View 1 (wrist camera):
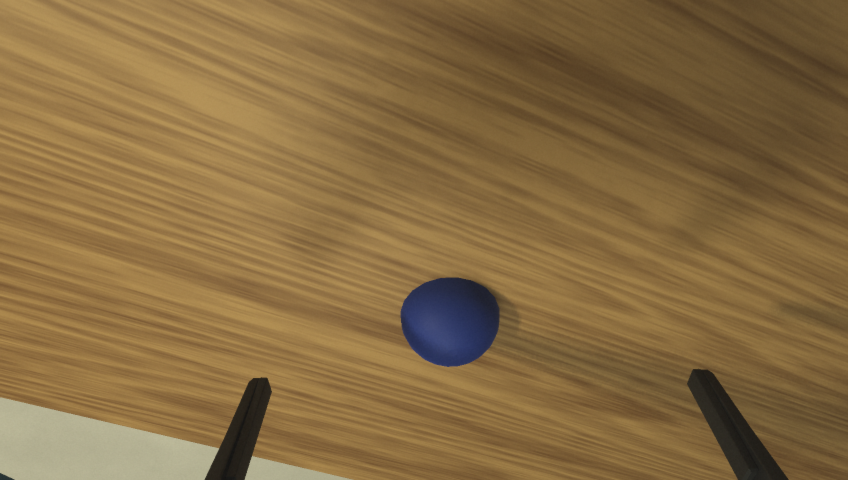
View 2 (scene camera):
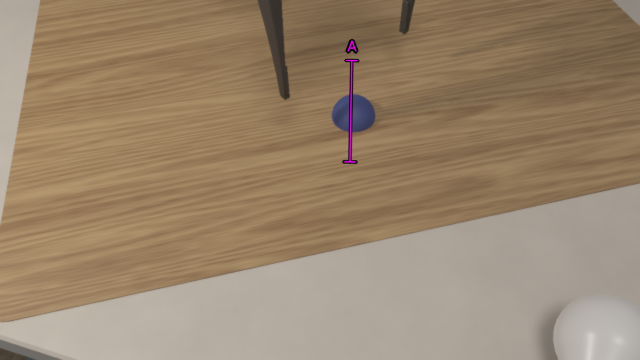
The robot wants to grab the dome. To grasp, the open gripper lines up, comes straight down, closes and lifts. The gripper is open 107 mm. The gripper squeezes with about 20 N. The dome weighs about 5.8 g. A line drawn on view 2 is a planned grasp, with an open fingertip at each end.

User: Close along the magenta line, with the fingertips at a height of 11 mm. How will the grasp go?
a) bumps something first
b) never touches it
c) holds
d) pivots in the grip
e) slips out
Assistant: e
